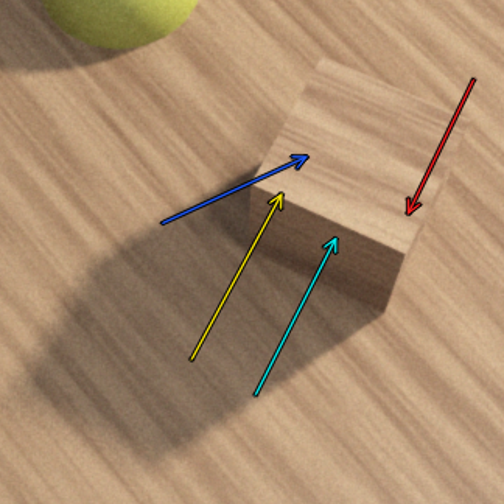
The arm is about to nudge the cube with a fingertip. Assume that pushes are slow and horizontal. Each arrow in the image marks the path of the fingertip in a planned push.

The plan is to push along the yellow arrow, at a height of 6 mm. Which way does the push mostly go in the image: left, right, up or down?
up

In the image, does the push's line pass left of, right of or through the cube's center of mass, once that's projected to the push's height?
Left of it

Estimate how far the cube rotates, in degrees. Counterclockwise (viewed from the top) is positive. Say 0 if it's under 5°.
-26
